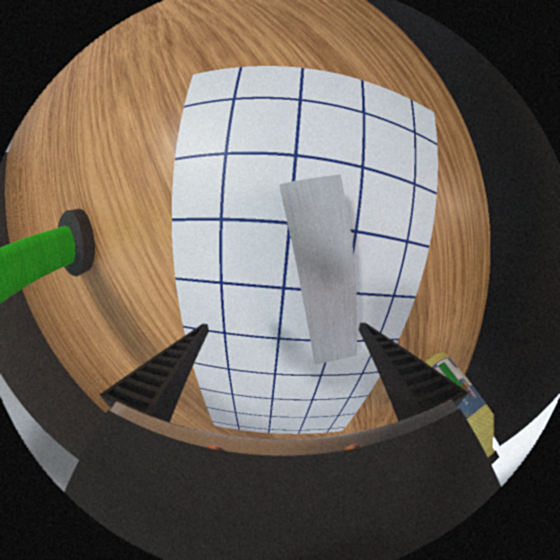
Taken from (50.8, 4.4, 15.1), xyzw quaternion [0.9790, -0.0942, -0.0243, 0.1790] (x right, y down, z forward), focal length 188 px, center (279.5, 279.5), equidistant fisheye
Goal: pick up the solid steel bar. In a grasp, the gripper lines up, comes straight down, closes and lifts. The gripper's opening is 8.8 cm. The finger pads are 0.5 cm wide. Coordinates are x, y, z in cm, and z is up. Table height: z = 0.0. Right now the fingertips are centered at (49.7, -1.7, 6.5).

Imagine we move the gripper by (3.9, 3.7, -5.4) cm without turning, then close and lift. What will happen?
It swings in the fingers, since they grip too far from its center of mass.

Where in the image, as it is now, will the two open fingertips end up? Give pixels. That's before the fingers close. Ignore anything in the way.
(265, 237) and (376, 239)
